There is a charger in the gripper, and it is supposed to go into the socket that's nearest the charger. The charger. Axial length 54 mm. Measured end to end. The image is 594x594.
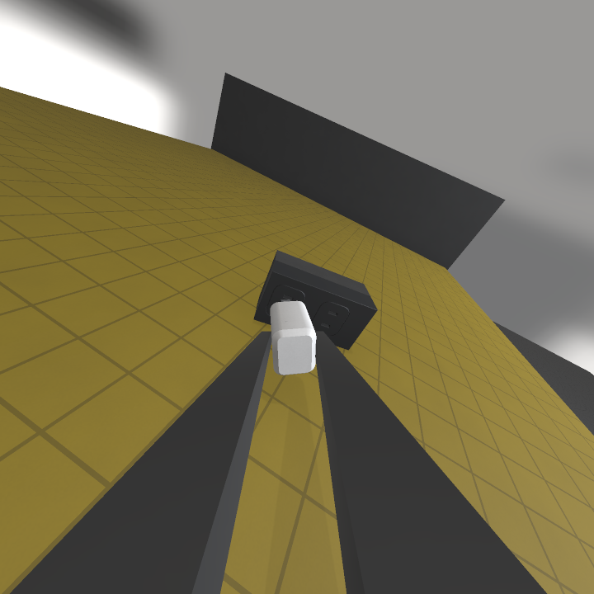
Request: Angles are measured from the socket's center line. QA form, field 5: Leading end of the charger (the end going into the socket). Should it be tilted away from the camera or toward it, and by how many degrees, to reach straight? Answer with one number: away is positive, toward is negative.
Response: -8°
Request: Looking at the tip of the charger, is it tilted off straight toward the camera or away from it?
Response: Away
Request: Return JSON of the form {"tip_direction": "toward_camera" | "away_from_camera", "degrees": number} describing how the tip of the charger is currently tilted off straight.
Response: {"tip_direction": "away_from_camera", "degrees": 8}
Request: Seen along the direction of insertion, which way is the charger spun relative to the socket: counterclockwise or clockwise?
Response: It's spun counterclockwise.
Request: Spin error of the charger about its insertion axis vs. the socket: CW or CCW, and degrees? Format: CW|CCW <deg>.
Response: CCW 23
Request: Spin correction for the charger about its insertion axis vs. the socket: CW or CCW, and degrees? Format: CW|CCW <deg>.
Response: CW 23
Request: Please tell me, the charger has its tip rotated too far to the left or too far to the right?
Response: Too far to the left.
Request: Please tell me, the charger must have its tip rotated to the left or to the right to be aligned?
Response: To the right.
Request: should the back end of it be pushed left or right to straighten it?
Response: left
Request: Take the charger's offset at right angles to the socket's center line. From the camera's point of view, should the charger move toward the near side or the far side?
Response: Toward the far side.
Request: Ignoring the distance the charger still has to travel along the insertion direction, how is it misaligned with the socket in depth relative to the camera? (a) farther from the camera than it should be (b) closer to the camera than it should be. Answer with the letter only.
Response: b
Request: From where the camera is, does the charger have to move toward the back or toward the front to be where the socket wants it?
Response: back
